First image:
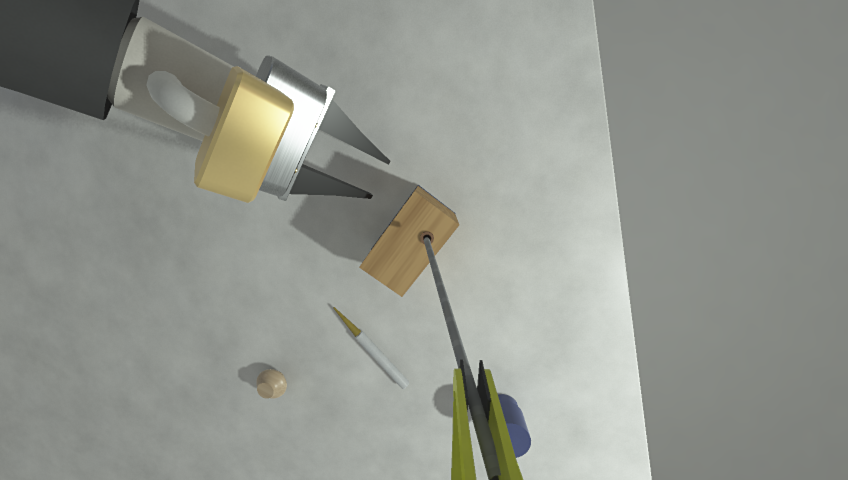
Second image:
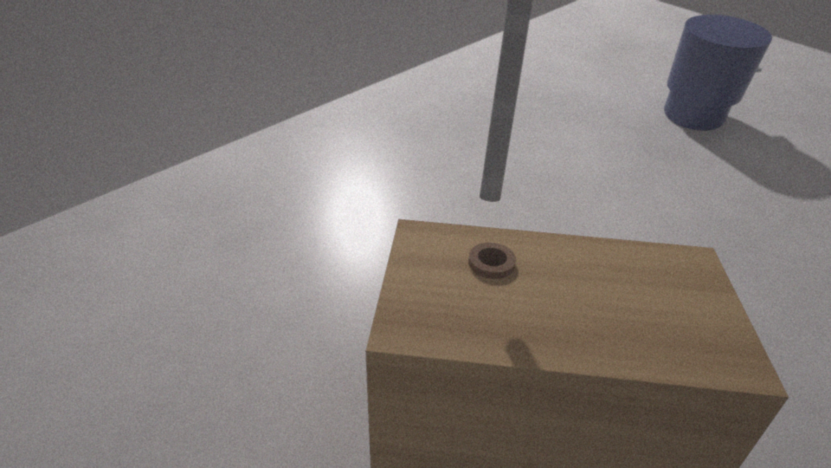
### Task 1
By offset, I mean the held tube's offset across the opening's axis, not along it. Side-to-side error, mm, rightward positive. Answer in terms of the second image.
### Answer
-2 mm
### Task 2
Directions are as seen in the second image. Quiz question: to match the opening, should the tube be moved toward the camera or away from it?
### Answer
Away from it
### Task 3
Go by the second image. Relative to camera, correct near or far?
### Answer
Far
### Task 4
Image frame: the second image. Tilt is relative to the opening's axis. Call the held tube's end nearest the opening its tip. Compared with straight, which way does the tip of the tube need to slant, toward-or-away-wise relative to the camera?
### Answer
Away from the camera
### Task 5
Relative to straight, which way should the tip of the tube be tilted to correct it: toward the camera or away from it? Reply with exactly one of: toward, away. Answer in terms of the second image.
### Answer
away
